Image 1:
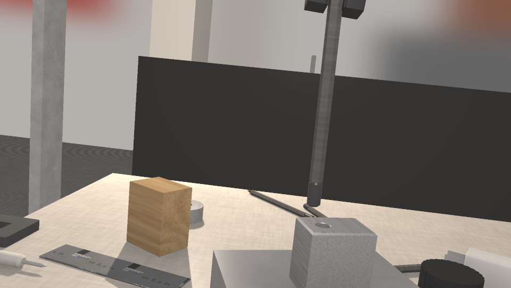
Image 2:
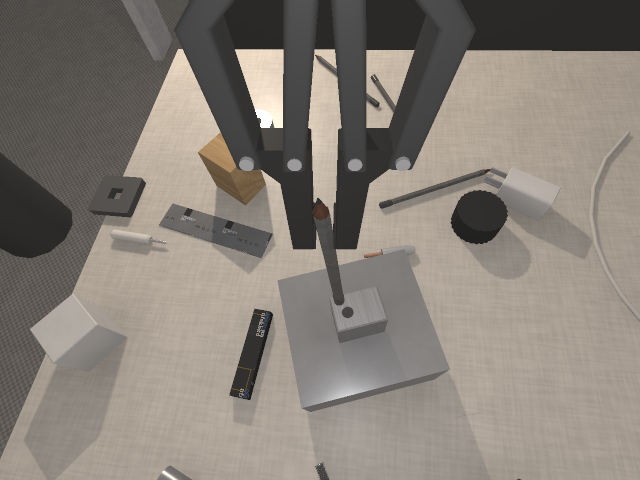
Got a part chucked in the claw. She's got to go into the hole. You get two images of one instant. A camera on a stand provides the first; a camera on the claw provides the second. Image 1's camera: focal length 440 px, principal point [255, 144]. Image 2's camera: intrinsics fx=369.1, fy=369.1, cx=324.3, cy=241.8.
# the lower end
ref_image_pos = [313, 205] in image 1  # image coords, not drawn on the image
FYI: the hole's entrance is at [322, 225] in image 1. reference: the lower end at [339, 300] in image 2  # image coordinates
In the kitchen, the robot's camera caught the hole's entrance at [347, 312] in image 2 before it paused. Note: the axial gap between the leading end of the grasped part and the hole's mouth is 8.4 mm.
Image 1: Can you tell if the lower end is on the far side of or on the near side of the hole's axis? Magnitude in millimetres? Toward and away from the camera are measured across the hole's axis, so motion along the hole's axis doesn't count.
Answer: far side, 4.4 mm
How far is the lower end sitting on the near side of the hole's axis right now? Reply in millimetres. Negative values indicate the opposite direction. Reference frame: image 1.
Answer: -4.4
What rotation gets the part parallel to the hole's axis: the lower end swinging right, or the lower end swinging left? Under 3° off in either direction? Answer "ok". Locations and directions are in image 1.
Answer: ok
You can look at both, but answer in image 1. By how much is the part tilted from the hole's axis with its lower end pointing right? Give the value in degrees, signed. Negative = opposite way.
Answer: 1
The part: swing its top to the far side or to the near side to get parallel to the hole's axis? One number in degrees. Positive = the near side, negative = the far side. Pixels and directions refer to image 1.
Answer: -3
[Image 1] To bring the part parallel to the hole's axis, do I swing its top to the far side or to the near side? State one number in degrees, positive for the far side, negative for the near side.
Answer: 3
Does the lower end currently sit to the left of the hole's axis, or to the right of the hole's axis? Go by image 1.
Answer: left
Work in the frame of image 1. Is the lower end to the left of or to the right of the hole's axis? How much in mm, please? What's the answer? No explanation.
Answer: left, 6.2 mm
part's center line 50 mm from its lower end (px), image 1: [323, 109]
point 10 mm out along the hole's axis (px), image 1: [325, 206]
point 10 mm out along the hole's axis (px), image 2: [347, 307]
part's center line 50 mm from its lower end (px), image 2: [334, 275]
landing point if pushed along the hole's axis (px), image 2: [339, 304]
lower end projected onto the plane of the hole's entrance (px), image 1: [311, 220]
